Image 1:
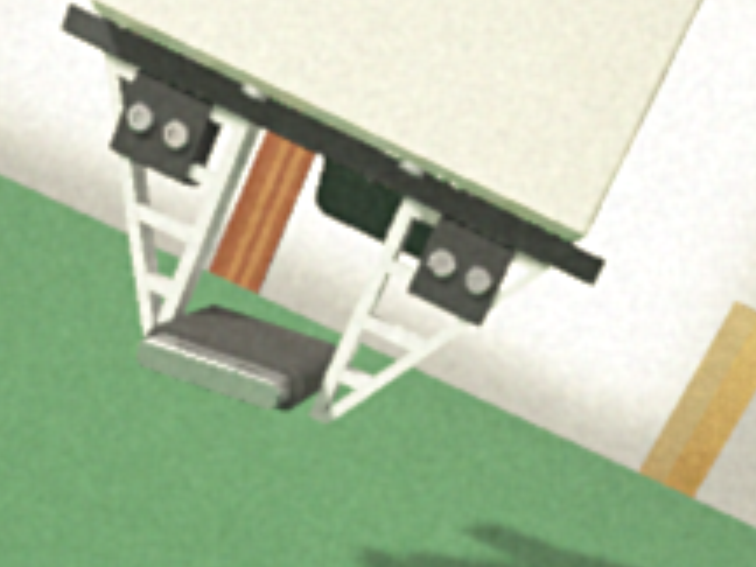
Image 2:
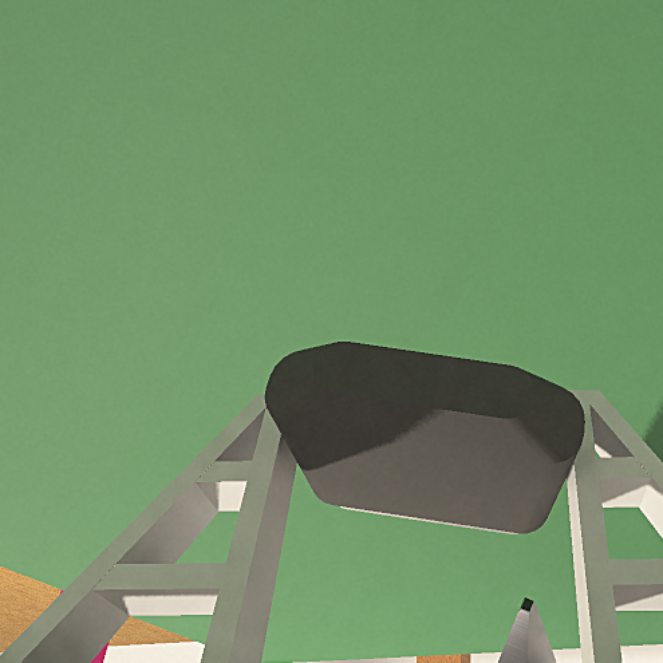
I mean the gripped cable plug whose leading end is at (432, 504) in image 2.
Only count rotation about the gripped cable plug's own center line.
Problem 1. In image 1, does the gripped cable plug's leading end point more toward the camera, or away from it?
toward
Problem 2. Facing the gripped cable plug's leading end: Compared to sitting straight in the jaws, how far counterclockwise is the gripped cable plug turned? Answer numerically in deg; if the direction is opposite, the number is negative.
8
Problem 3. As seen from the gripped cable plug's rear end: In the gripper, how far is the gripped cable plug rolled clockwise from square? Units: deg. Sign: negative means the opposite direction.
8
